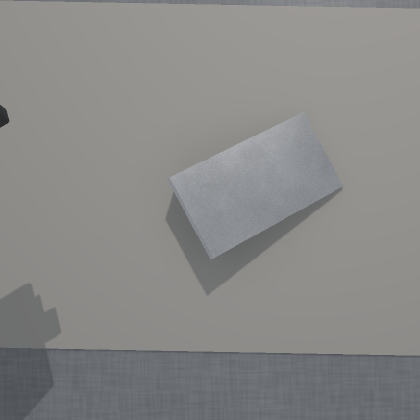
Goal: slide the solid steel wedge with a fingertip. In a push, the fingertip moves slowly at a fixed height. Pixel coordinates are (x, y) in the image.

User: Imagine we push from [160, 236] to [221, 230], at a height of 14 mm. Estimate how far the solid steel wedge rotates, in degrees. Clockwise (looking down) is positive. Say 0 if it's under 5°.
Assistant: -7
